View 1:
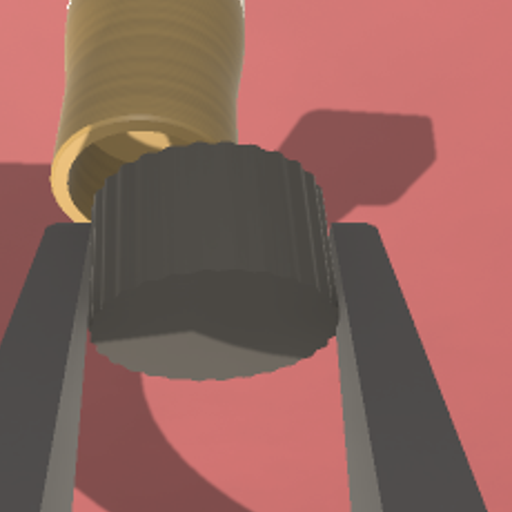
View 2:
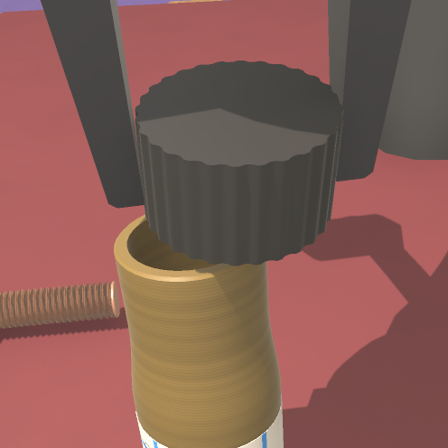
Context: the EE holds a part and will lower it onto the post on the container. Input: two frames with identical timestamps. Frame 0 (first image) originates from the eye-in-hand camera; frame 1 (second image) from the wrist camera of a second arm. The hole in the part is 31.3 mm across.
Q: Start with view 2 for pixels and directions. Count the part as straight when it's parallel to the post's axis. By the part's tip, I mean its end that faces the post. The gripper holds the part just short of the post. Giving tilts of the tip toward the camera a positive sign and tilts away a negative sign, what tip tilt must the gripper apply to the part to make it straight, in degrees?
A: +9°
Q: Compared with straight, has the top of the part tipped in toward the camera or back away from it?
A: It has tipped 9 degrees in toward the camera.
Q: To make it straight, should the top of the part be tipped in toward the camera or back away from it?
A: It should be tipped 9 degrees back away from the camera.
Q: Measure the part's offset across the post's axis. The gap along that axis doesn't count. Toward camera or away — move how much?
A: 0.7 mm toward the camera.
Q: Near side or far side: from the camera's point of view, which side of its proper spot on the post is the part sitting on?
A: Far side
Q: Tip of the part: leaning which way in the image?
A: Left
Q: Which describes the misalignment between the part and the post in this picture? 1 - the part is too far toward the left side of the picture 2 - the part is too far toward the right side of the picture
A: 2
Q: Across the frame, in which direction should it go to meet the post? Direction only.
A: left
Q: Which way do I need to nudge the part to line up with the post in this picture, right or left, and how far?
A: Left, 9.8 mm
